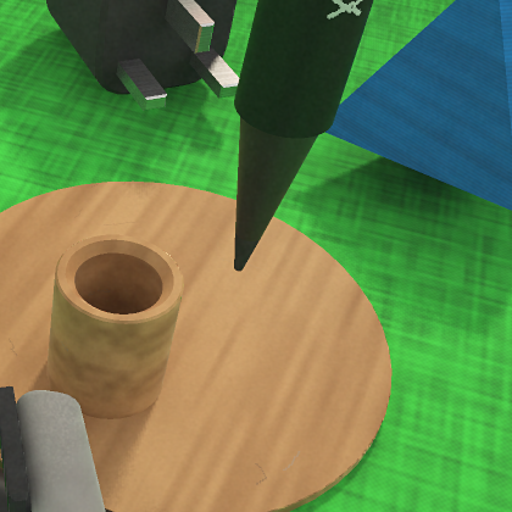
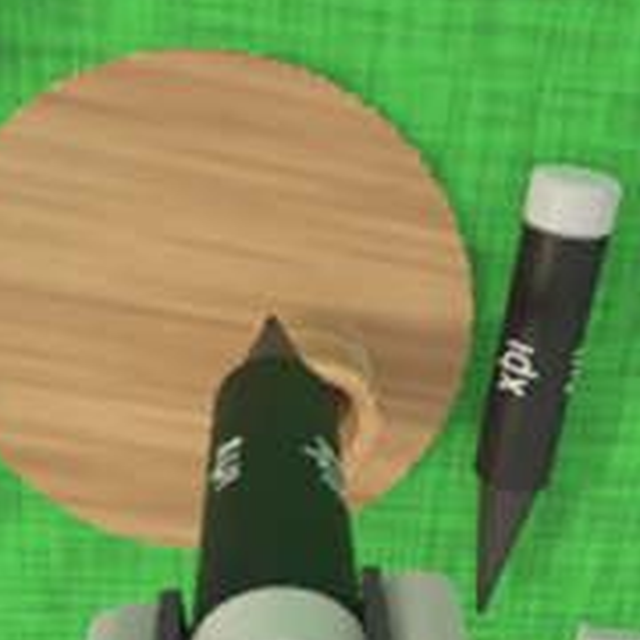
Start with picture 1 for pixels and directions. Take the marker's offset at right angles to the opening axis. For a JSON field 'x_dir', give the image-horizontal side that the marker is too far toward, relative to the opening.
right
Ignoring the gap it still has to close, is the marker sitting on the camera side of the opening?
No
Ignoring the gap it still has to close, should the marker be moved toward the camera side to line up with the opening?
Yes
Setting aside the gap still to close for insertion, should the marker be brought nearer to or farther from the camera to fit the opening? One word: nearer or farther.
nearer
